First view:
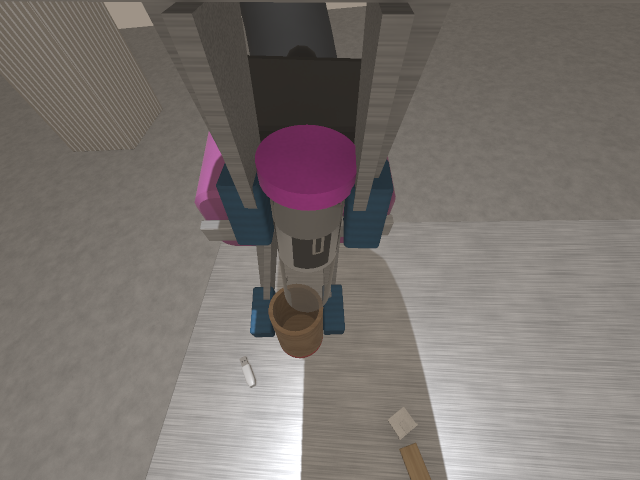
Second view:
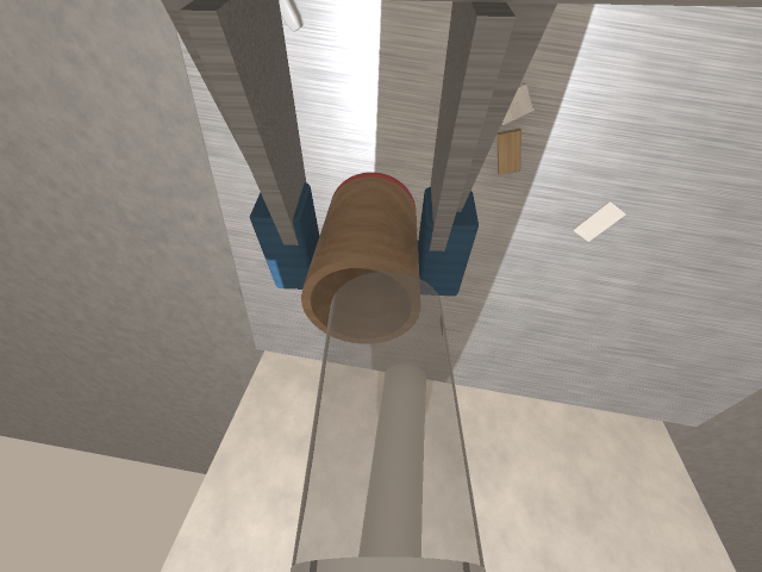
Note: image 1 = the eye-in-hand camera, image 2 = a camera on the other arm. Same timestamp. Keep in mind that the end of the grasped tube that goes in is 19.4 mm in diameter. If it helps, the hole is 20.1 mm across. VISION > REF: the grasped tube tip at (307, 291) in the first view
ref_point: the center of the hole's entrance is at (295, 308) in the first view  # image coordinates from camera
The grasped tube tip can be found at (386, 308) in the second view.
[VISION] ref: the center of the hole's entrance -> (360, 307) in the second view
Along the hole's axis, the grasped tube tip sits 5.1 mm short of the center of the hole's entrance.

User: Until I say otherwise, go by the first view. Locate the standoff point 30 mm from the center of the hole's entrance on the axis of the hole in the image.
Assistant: (289, 273)

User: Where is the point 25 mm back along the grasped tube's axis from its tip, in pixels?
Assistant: (307, 262)

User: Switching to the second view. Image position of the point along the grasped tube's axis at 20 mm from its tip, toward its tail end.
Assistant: (386, 420)

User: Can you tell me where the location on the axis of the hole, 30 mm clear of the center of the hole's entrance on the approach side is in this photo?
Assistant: (339, 469)

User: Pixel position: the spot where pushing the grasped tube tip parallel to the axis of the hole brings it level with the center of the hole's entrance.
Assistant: (387, 288)

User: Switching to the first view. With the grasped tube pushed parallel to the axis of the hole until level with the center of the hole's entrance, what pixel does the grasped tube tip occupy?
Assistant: (307, 296)

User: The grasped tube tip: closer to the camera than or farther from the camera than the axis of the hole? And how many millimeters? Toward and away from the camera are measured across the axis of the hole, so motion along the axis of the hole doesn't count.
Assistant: 5 mm farther

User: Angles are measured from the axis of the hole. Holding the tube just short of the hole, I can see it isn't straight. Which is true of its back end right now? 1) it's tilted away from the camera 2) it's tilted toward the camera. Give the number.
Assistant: 2

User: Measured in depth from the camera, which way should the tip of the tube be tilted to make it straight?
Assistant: Toward the camera

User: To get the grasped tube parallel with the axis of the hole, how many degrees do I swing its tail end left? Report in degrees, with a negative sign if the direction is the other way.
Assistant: 2

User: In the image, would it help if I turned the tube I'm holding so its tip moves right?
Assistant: Yes
